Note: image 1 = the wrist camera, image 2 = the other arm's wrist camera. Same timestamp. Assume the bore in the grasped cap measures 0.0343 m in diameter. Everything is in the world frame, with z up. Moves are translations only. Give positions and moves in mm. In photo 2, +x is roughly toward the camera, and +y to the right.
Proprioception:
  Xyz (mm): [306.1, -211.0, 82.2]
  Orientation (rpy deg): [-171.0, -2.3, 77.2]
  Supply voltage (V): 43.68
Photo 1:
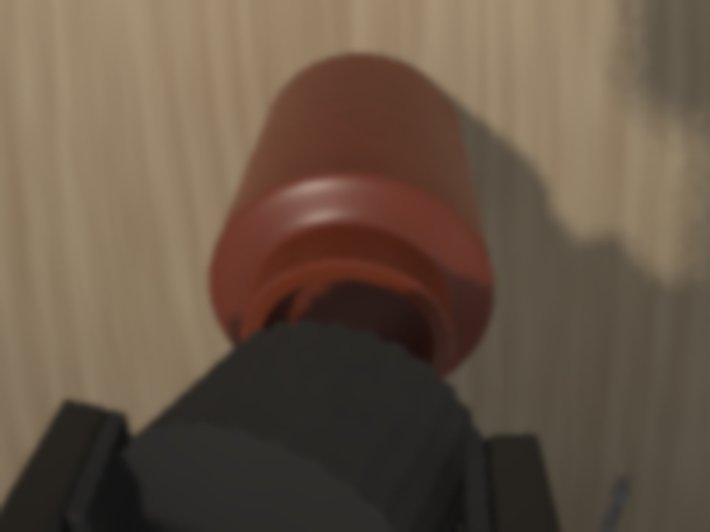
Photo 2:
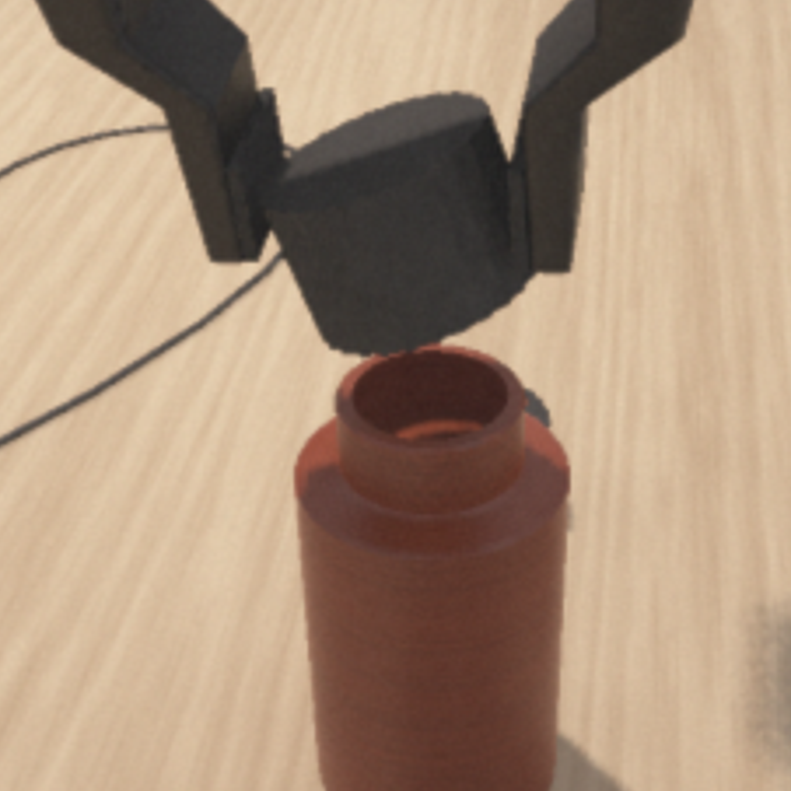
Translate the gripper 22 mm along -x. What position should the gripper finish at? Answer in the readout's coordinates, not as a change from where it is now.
[284.1, -211.0, 82.2]
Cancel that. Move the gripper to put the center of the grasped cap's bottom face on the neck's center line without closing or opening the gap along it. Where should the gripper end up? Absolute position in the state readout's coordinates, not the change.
[305.1, -211.2, 82.2]
